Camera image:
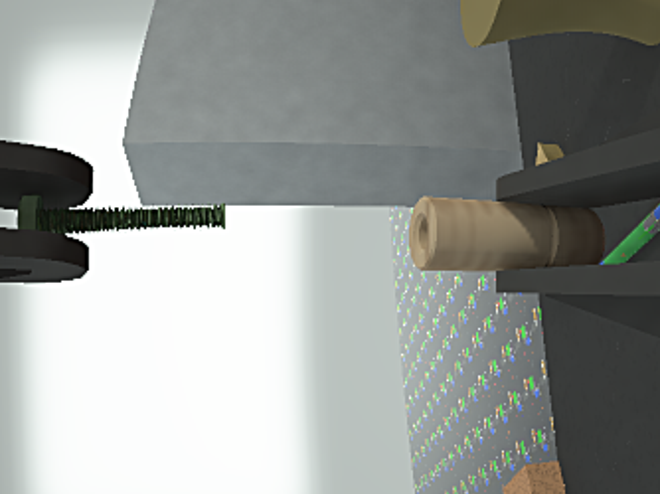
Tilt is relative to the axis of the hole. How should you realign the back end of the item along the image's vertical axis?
Tilt it up

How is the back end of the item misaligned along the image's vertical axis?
Tilted down

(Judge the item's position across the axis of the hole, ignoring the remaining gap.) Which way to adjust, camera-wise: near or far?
Near.

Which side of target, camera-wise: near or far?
Far.

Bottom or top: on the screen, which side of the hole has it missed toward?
top
